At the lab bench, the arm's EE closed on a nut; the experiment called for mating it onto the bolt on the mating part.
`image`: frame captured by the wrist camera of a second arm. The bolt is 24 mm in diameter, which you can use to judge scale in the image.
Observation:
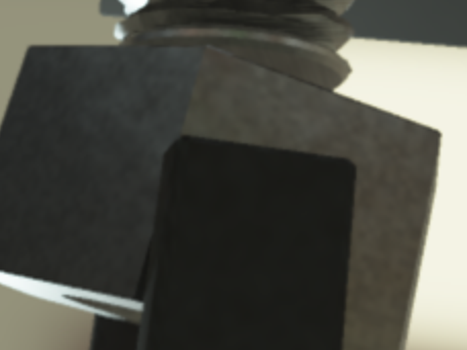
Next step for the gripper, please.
Swing the nut's tail end 10° right, pivoting on its leading end. Shift the nut 2 mm left and 1 mm closer to the camera. Then push it straight on.
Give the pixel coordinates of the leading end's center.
(245, 119)
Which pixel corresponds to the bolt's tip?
(231, 75)
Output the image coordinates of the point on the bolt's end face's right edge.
(341, 83)
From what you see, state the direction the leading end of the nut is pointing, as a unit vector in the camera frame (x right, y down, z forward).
[0.24, -0.90, 0.35]
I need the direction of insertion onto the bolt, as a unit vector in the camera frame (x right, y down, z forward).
[0.07, -0.94, 0.32]
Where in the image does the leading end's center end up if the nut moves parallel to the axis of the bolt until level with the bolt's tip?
(248, 79)
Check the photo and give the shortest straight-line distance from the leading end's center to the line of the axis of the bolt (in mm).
2 mm
